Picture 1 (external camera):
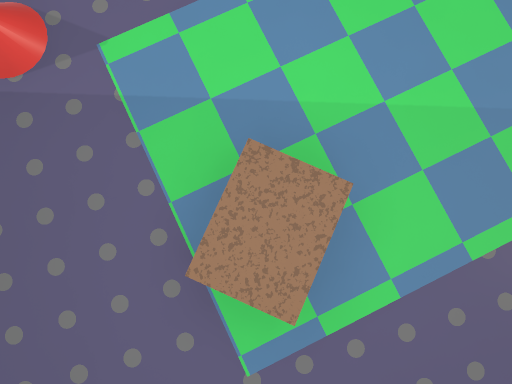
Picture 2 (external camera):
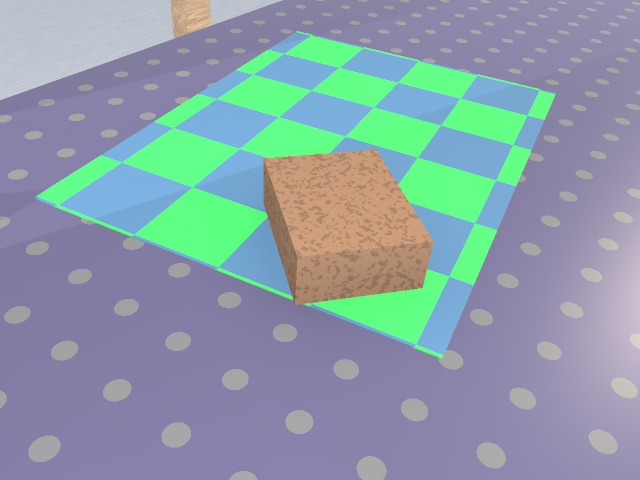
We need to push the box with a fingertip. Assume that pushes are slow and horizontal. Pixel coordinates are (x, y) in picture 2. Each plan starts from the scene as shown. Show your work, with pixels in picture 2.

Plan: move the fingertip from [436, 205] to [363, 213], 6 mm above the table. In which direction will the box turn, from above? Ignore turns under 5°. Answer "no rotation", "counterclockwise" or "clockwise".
Center of mass: [339, 220]
Looking along the push, its line passes 12 mm right of the center of mass.
Pushing on the right turns it counterclockwise.
Answer: counterclockwise

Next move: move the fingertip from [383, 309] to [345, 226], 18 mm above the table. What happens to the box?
Center of mass: [339, 220]
Looking along the push, its line passes 1 mm left of the center of mass.
That leaves almost no lever to turn it.
Answer: It slides along with almost no turn.

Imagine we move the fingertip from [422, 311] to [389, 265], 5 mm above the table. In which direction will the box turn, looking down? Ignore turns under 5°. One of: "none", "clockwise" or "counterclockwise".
Center of mass: [339, 220]
Looking along the push, its line passes 13 mm right of the center of mass.
Pushing on the right turns it counterclockwise.
Answer: counterclockwise

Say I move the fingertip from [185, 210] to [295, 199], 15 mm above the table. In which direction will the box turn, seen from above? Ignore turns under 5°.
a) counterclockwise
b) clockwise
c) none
Center of mass: [339, 220]
Looking along the push, its line passes 15 mm left of the center of mass.
Pushing on the left turns it clockwise.
Answer: b

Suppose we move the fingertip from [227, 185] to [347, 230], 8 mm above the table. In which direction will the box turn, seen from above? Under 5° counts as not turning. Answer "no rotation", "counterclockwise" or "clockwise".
Center of mass: [339, 220]
Looking along the push, its line passes 1 mm left of the center of mass.
The fingertip meets that side 43° from head-on, so it slides along it, and the force ends up left of the center of mass.
That turns it clockwise.
Answer: clockwise

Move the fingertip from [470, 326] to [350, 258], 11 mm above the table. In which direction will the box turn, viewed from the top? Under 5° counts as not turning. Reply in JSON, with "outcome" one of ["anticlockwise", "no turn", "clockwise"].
Center of mass: [339, 220]
Looking along the push, its line passes 16 mm left of the center of mass.
Pushing on the left turns it clockwise.
Answer: {"outcome": "clockwise"}

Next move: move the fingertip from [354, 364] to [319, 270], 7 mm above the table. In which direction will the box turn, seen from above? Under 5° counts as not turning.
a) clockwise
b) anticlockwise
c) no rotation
Center of mass: [339, 220]
Looking along the push, its line passes 15 mm left of the center of mass.
Pushing on the left turns it clockwise.
Answer: a

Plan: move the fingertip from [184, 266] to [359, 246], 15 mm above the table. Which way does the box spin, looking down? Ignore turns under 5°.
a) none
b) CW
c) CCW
Center of mass: [339, 220]
Looking along the push, its line passes 22 mm right of the center of mass.
Pushing on the right turns it counterclockwise.
Answer: c
